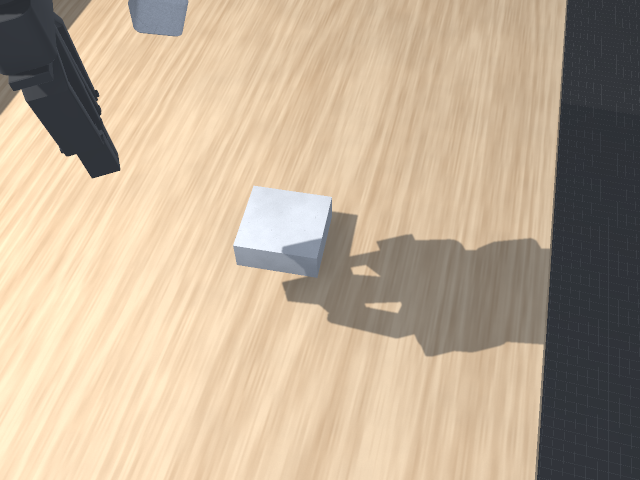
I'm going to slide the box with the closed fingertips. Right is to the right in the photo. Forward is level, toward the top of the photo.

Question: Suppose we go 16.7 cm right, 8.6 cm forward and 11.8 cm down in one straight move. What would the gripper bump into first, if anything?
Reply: Nothing
